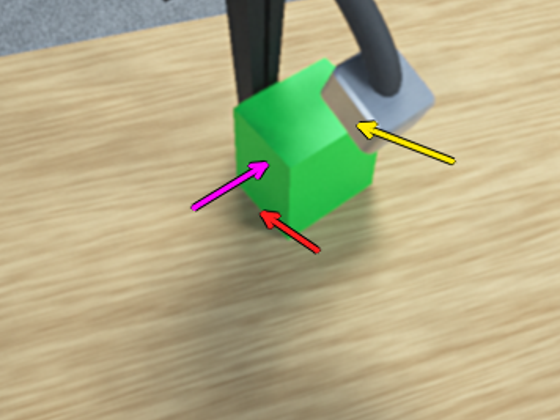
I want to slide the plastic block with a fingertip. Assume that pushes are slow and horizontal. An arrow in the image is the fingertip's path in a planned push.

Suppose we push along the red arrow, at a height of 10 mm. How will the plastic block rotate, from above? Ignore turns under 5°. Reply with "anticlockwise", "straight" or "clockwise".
clockwise

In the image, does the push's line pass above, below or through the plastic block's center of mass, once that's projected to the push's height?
Below it

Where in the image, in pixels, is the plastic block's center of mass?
(306, 148)

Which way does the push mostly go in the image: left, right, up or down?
left

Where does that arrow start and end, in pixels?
From (317, 250) to (263, 214)
